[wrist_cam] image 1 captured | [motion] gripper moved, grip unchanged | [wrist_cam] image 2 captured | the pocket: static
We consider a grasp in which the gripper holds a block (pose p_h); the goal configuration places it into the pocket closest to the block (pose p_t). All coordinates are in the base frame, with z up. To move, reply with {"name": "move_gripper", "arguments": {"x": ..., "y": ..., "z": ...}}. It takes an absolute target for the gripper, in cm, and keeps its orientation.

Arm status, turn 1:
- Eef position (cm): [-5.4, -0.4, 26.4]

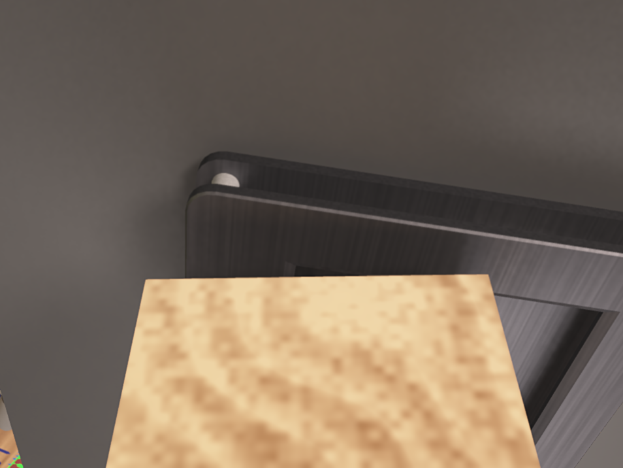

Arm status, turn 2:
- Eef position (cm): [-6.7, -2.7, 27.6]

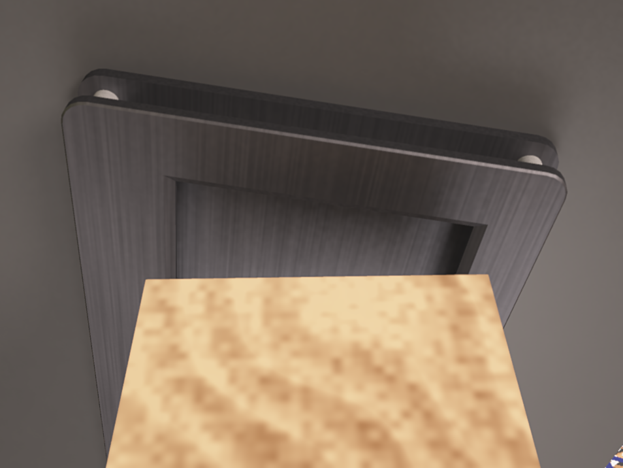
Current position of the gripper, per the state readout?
[-6.7, -2.7, 27.6]

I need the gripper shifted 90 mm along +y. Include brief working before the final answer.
Now at [-6.7, -2.7, 27.6]
Move by [0.0, 9.0, 0.0]
x: -6.7 + 0.0 = -6.7
y: -2.7 + 9.0 = 6.3
z: 27.6 + 0.0 = 27.6
Final answer: {"name": "move_gripper", "arguments": {"x": -6.7, "y": 6.3, "z": 27.6}}

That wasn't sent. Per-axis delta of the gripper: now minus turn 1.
[-1.3, -2.3, 1.2]

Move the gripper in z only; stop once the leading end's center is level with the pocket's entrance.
{"name": "move_gripper", "arguments": {"x": -6.7, "y": -2.7, "z": 25.5}}
